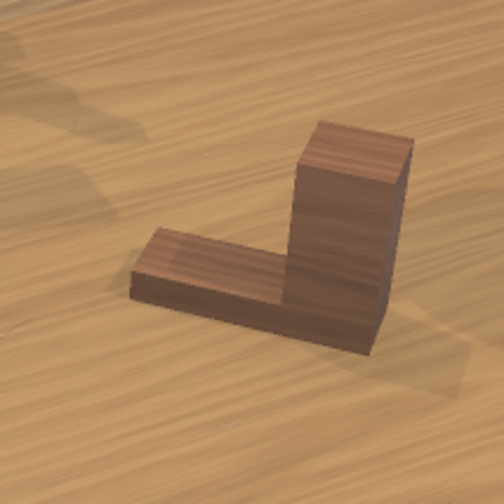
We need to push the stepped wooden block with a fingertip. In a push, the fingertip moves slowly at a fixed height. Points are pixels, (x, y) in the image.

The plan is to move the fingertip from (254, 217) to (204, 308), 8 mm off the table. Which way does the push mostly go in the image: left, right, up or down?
down

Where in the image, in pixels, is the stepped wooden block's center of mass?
(312, 249)

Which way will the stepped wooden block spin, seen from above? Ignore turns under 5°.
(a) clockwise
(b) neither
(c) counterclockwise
c
